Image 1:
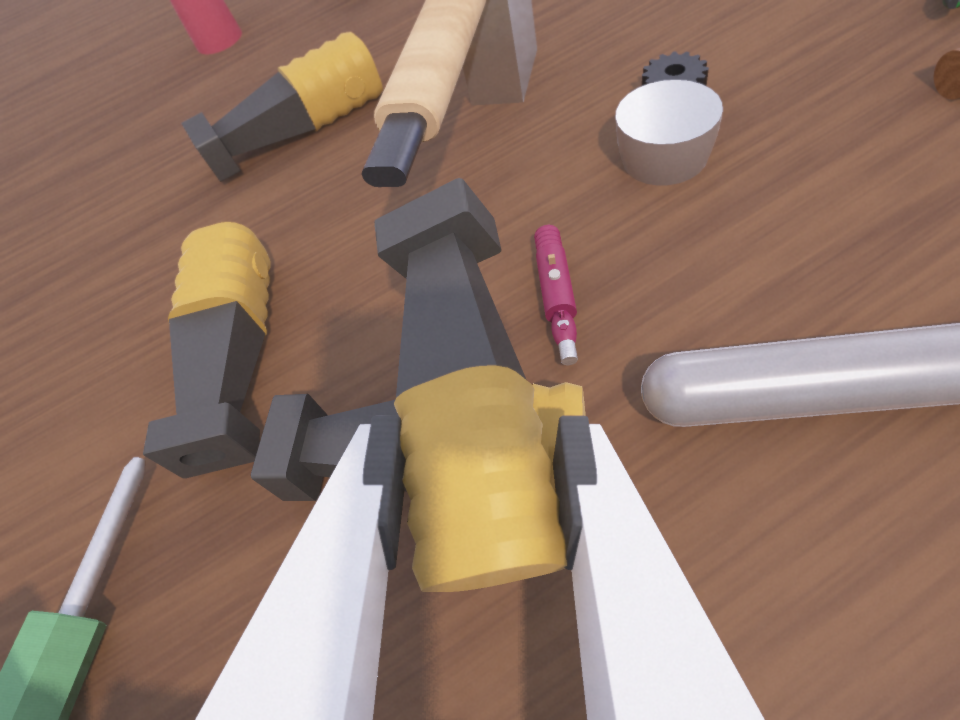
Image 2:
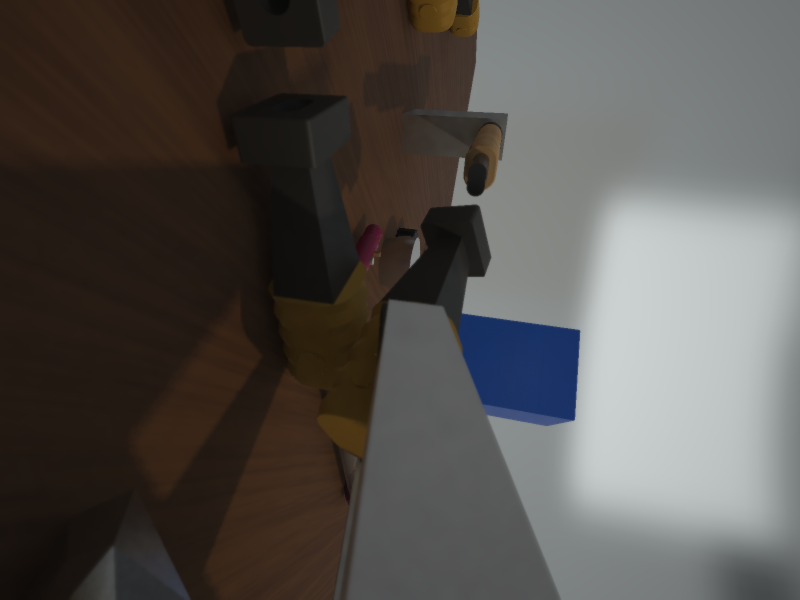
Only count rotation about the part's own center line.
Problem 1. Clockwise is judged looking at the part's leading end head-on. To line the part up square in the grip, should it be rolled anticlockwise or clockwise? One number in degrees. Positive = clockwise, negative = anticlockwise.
-27

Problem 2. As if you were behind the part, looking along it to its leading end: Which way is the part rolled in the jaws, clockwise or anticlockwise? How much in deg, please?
anticlockwise, 27 deg
